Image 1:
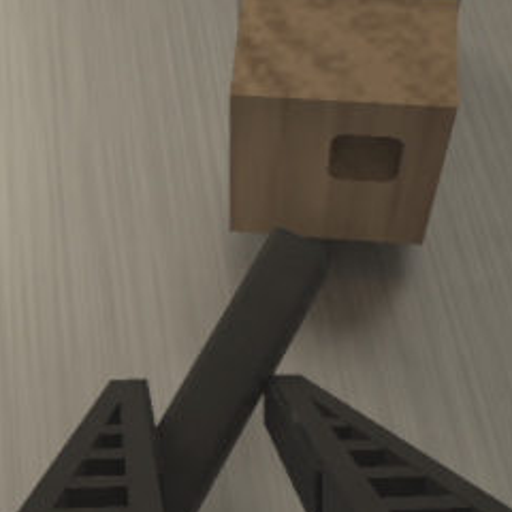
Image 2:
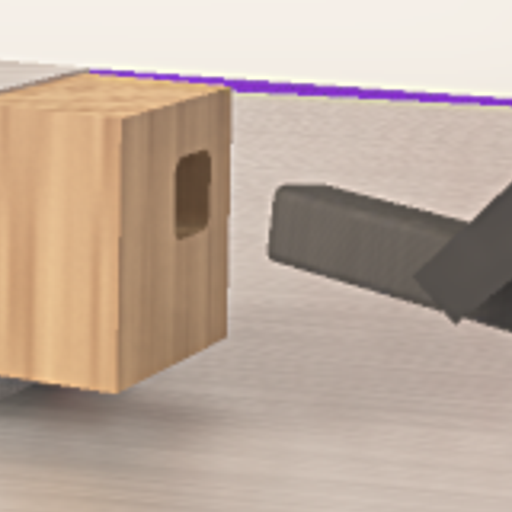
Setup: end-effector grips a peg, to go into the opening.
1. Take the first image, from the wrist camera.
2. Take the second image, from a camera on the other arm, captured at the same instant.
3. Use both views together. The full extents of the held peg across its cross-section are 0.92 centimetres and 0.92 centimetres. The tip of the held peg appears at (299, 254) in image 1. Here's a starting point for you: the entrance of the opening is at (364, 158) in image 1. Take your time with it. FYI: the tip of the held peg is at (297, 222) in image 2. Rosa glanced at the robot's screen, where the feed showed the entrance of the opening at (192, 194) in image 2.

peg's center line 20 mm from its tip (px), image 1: (235, 367)
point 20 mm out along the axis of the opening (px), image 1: (360, 272)
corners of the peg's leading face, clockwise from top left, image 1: (273, 223), (334, 251), (325, 283), (267, 257)
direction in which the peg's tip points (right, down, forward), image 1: [0.49, -0.78, 0.38]
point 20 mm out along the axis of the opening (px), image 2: (343, 211)
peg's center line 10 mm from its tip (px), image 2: (360, 239)
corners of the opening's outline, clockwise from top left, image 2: (175, 159), (211, 146), (209, 228), (173, 242)
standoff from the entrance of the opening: 0.0176 m
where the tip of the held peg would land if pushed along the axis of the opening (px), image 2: (162, 206)
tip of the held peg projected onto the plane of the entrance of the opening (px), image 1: (307, 156)
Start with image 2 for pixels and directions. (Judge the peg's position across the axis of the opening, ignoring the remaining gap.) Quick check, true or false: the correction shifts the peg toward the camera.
False
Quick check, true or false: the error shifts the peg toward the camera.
True
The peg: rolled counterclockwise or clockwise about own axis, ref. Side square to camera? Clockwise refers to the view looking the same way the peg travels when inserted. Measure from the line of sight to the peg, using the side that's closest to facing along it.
counterclockwise
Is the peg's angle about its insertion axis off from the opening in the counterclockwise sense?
No.
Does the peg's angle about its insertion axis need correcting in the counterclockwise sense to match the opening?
Yes.
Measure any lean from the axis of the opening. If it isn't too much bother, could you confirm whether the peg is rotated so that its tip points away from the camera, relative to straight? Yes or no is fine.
Yes
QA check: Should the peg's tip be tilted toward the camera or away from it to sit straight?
The tip should be tilted 21° toward the camera.
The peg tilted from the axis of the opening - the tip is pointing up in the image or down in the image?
up
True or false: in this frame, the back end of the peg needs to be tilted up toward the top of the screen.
True
